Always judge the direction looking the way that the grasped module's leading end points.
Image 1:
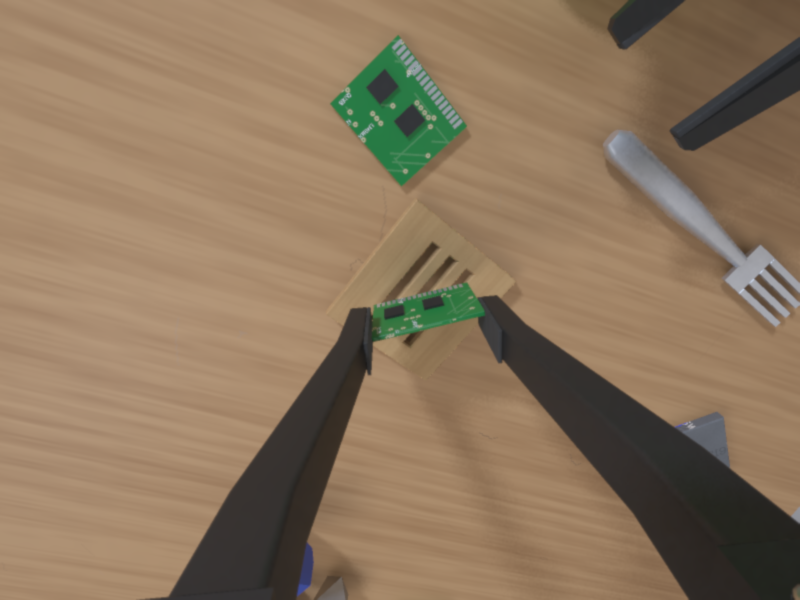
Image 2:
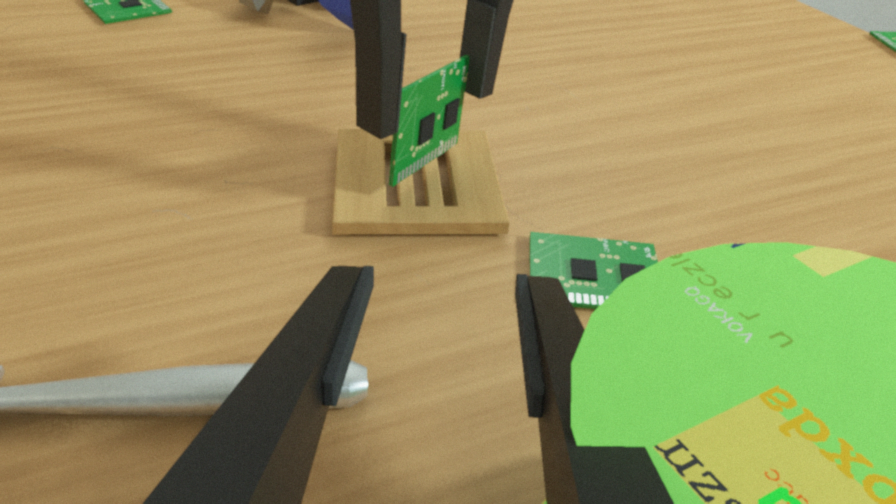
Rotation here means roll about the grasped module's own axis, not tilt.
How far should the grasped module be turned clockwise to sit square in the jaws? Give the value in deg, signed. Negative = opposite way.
9
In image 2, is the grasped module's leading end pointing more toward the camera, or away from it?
Away
